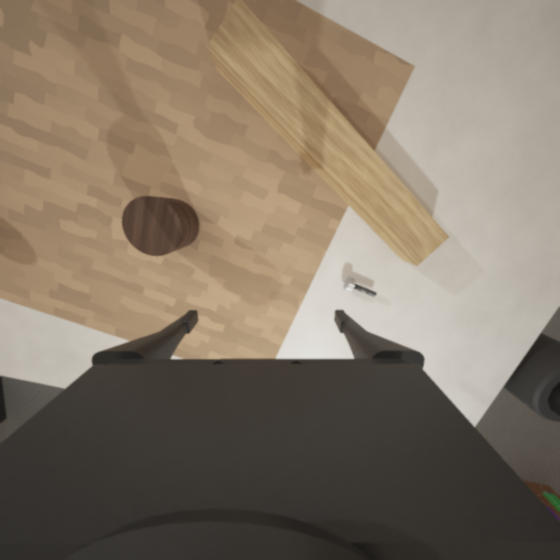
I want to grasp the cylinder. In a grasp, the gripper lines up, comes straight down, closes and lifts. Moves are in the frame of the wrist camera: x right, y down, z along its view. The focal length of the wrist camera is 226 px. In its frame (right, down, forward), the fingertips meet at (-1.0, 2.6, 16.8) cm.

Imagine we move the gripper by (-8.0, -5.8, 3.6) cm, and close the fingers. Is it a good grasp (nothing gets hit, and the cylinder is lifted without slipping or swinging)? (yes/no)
no

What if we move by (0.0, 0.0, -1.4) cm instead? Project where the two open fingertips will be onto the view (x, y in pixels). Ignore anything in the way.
(190, 319) and (339, 318)

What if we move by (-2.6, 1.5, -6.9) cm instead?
(83, 375) and (313, 374)

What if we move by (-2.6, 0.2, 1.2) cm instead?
(170, 316) and (297, 315)

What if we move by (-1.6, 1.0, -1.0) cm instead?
(170, 332) and (315, 331)

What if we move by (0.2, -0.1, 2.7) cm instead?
(211, 309) and (328, 309)

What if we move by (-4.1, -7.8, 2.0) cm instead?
(157, 218) and (278, 218)

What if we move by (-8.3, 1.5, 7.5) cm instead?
(146, 318) and (240, 318)
